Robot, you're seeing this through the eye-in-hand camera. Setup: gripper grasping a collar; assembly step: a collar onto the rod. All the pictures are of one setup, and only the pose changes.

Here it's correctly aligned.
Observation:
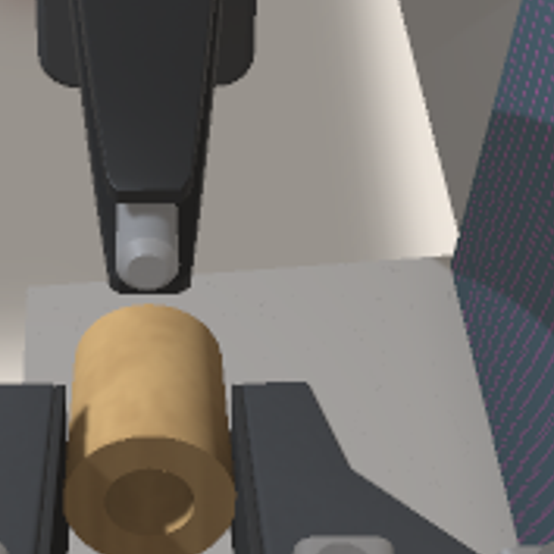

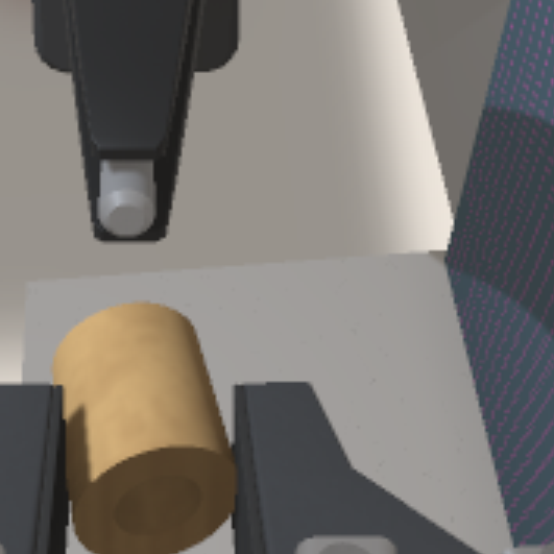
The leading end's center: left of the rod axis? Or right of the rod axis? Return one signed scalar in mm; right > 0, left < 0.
0

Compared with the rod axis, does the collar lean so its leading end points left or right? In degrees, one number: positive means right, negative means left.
-12

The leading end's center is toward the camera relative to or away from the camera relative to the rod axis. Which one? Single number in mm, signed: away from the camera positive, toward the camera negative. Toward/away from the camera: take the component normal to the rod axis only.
-5

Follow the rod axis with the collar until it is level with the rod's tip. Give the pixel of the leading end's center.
(128, 187)

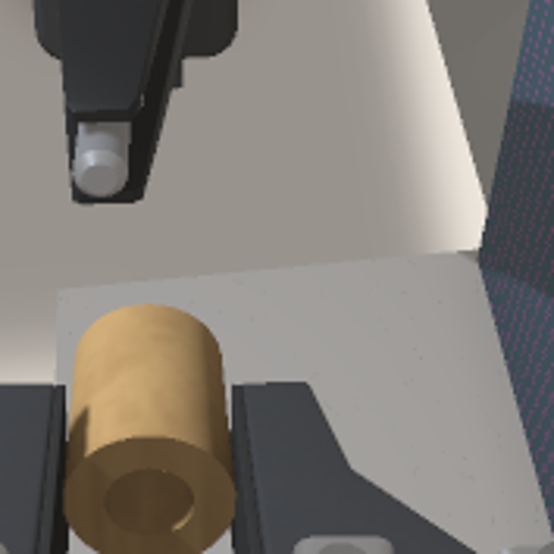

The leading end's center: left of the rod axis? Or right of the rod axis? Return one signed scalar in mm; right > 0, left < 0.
6

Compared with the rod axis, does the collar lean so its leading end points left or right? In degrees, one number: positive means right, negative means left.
-1

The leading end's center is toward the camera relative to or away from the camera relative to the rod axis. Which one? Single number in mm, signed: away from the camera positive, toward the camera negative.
-1

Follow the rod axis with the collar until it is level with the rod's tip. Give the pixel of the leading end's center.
(149, 177)

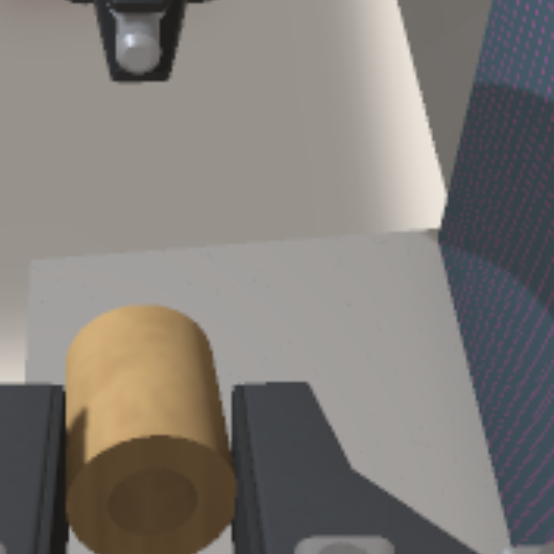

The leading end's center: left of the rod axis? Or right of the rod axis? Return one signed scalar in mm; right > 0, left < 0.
0

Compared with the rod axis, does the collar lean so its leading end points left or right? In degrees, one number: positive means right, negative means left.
-5

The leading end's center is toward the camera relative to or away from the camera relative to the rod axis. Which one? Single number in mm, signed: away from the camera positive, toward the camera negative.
0

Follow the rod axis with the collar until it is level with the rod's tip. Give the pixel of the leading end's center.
(139, 57)

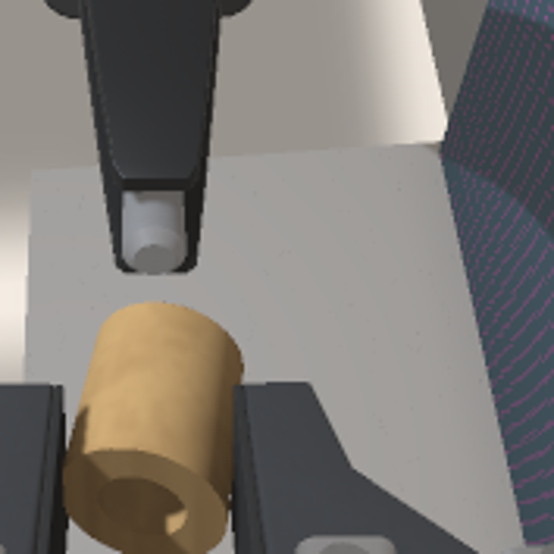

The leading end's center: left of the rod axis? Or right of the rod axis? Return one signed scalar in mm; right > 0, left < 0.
1

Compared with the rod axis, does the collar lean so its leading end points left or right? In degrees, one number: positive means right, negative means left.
11

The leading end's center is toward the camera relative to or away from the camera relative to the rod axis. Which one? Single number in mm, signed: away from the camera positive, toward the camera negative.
0

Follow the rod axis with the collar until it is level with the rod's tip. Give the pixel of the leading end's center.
(166, 256)
